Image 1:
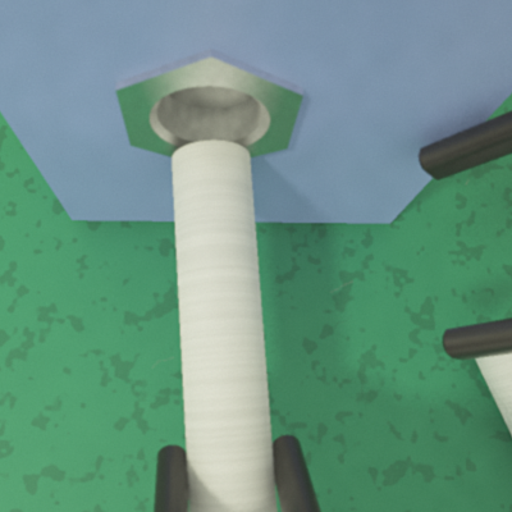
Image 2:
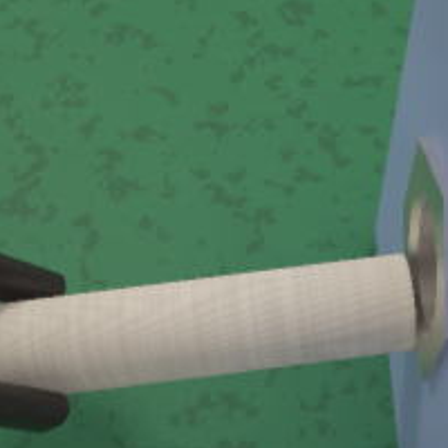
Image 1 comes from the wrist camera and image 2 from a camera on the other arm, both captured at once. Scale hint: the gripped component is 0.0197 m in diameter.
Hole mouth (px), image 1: (210, 122)
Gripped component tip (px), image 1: (211, 159)
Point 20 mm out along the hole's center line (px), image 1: (210, 206)
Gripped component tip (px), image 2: (406, 302)
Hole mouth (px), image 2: (421, 264)
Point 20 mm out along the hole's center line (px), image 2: (313, 270)
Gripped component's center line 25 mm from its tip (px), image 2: (285, 317)
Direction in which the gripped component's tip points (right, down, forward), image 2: [0.99, -0.13, 0.02]
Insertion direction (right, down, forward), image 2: [1.00, -0.06, 0.04]
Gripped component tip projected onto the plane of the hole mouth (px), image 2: (410, 302)
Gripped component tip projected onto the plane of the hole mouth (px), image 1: (211, 156)

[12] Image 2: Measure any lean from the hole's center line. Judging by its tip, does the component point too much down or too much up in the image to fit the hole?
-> up

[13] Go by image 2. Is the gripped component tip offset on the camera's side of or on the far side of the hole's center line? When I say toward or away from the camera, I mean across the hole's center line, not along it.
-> Far side

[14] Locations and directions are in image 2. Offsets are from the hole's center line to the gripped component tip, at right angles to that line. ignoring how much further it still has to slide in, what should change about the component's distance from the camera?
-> make it closer

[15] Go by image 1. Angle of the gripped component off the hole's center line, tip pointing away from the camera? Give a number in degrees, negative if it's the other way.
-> -2
